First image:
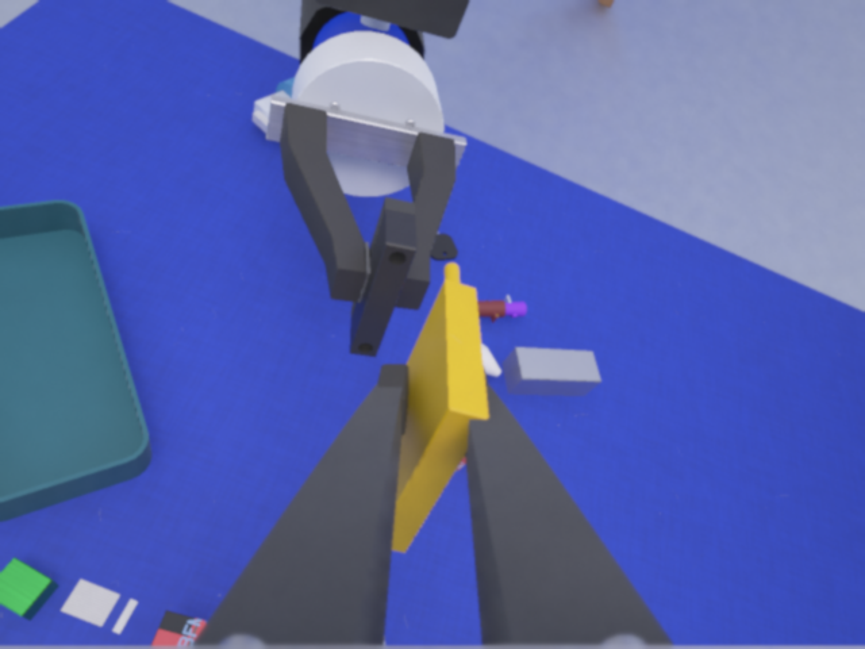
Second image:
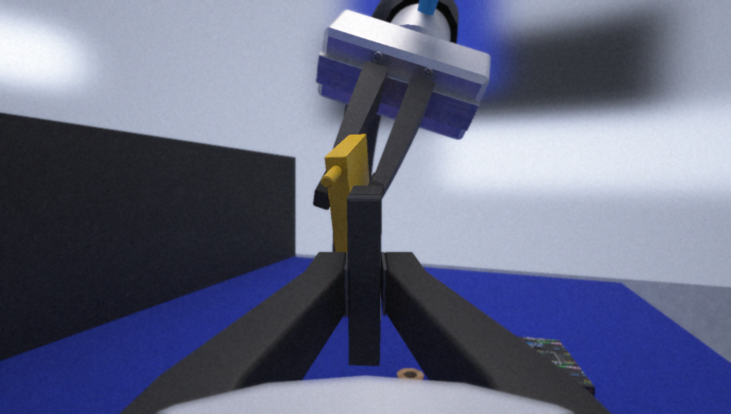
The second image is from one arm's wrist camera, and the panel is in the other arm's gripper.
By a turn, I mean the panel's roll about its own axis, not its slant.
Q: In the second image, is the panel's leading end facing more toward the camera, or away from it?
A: Toward

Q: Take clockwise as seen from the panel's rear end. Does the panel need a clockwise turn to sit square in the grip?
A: No

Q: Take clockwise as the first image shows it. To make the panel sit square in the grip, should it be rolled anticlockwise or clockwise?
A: Anticlockwise
